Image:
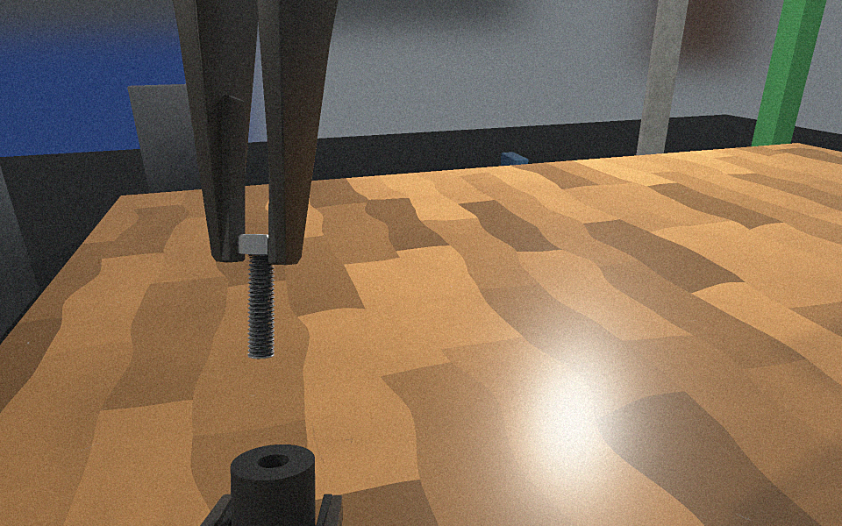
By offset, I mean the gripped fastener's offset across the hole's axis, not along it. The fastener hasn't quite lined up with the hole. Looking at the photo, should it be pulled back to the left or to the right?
It should be pulled back to the right.

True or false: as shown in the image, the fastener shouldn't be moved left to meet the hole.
True

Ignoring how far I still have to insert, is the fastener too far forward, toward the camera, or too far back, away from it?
It's too far back.

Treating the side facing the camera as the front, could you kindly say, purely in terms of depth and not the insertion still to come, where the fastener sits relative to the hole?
Behind it

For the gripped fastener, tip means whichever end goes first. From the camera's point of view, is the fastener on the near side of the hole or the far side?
The far side.
